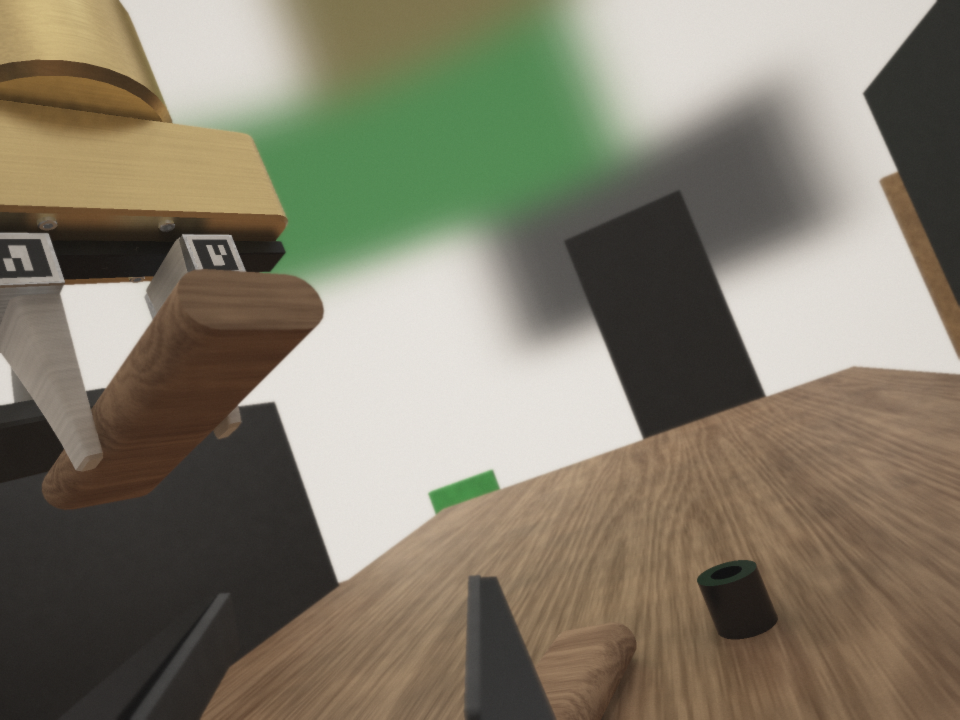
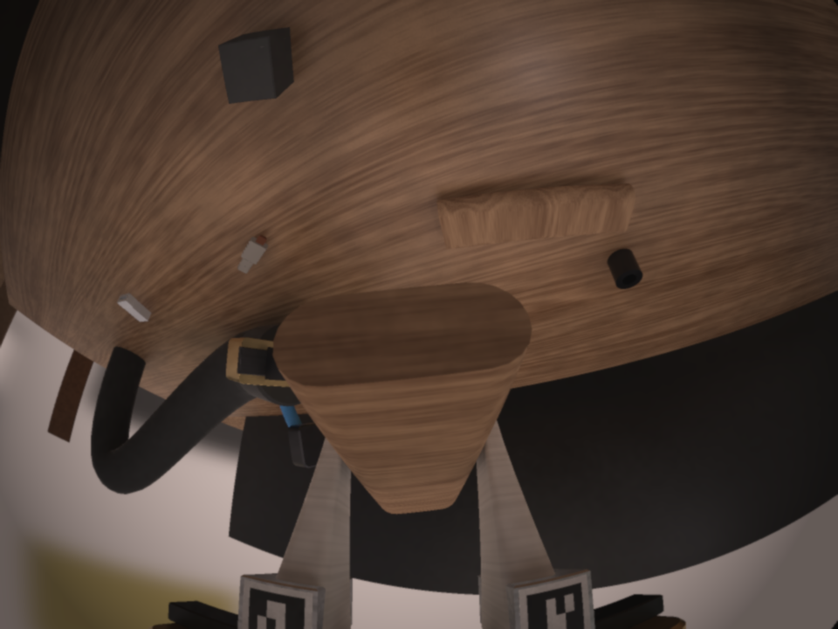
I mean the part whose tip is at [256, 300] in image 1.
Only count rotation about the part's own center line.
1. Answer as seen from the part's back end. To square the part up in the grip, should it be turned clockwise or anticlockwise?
Clockwise

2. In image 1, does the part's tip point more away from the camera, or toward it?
Toward
